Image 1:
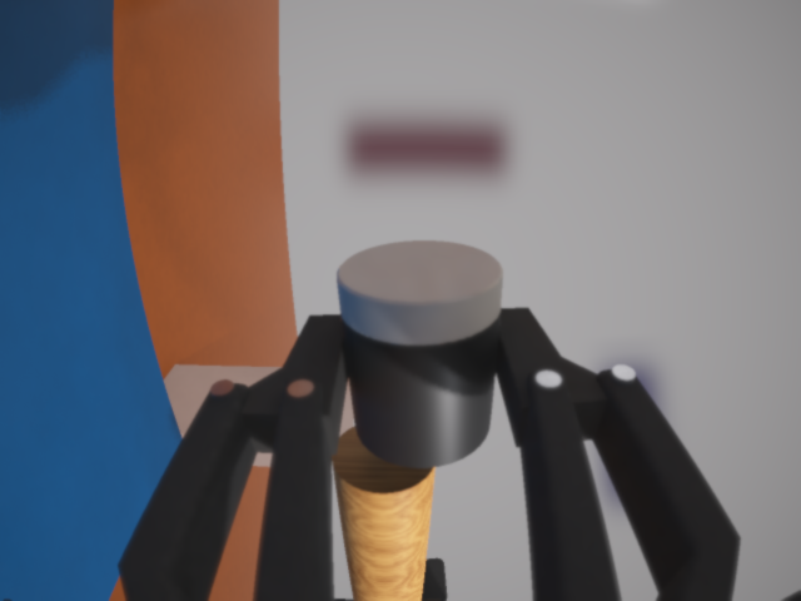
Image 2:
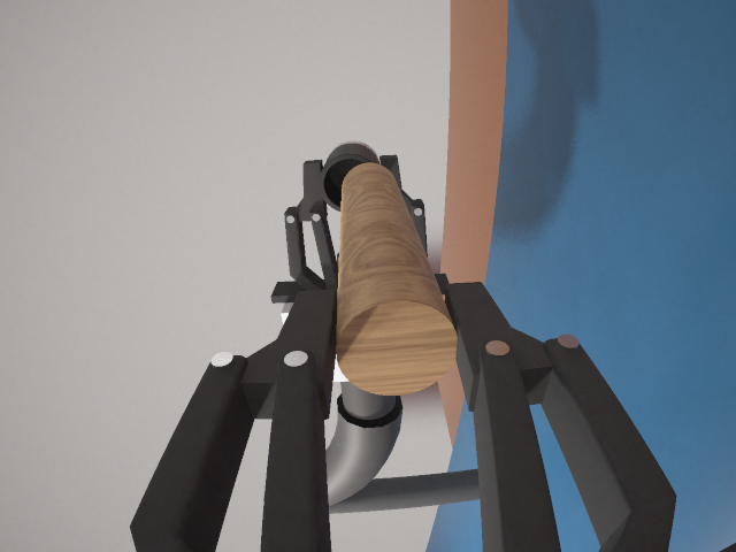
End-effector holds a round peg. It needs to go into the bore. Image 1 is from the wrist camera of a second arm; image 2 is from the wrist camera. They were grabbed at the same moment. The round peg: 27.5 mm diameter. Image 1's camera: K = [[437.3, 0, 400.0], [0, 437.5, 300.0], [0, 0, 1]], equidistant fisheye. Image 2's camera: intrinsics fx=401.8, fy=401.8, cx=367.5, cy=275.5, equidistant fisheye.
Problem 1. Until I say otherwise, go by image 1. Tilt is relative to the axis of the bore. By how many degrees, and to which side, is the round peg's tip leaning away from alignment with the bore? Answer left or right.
3 degrees, right
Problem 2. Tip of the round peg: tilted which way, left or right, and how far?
3° to the right
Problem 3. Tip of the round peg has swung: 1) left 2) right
2
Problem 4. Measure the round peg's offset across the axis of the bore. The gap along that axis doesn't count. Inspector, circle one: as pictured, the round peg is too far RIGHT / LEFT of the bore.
Left
